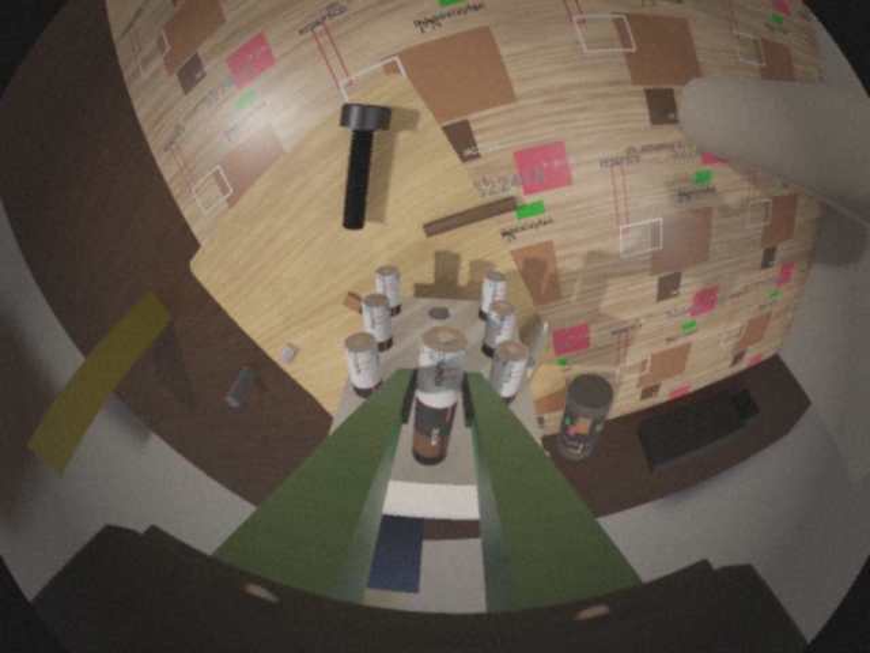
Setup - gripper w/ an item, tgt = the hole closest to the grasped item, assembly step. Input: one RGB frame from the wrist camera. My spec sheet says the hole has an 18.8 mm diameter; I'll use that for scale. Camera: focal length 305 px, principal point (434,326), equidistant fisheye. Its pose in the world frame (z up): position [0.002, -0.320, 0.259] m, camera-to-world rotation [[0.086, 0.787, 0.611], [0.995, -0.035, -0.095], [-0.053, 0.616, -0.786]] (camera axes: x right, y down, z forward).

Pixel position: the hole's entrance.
(429,450)

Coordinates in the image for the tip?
(430,443)

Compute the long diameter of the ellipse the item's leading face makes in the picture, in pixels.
36 px

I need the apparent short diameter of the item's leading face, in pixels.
28 px

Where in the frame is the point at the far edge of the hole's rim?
(430,435)

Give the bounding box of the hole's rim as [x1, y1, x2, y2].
[411, 435, 447, 466]

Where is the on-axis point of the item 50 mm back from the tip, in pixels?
(441,369)

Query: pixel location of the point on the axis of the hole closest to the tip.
(429,445)

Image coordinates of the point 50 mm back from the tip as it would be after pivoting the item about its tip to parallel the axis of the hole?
(432,378)

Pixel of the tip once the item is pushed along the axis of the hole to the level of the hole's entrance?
(430,449)

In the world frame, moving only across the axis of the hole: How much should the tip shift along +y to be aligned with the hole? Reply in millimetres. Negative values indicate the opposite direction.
-0.2

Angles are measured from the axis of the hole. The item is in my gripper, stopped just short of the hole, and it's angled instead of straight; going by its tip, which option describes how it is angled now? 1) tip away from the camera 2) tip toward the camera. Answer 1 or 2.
2

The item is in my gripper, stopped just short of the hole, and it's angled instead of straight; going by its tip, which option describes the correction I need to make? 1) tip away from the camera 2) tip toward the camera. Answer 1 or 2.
1

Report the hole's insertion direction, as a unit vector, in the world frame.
[0.99, -0.11, 0.00]

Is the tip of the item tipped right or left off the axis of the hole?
left

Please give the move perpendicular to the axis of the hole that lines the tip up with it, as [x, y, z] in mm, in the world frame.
[0.0, -0.2, 0.8]

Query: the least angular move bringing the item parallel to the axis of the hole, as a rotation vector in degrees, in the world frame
[1, 6, 4]
